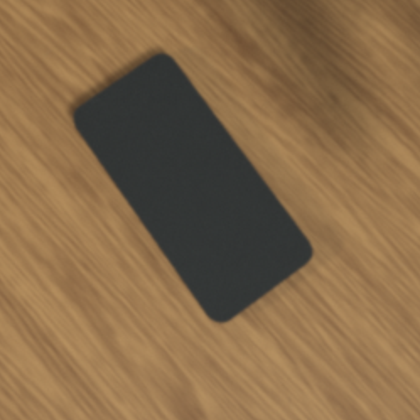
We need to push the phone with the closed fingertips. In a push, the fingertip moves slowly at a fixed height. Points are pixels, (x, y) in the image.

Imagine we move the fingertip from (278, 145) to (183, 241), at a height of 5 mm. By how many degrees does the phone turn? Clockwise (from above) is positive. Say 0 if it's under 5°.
44
